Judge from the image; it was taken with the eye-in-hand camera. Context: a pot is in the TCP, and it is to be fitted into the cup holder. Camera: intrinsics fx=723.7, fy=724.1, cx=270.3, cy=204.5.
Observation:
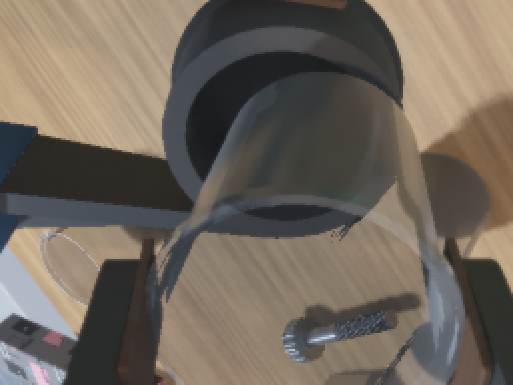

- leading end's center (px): [321, 160]
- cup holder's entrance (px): [283, 142]
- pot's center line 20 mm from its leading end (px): [313, 224]
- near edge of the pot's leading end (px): [325, 71]
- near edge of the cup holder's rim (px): [283, 51]
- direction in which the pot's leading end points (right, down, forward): [0.12, -0.54, 0.83]
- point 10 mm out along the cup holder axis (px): [281, 172]
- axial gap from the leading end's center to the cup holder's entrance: 7 mm
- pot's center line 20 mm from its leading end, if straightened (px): [322, 231]
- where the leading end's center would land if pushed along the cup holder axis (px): [321, 140]

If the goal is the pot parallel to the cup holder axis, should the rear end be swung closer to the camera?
no

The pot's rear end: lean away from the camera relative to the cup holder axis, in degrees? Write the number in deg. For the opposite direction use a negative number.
-4

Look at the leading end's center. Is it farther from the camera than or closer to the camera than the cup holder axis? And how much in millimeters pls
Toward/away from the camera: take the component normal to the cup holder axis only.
1 mm closer

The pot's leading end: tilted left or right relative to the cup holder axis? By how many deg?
4 degrees right

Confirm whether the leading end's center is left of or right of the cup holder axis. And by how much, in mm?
7 mm right

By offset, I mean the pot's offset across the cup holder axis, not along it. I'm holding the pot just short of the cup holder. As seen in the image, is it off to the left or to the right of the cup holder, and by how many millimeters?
To the right, 7 mm
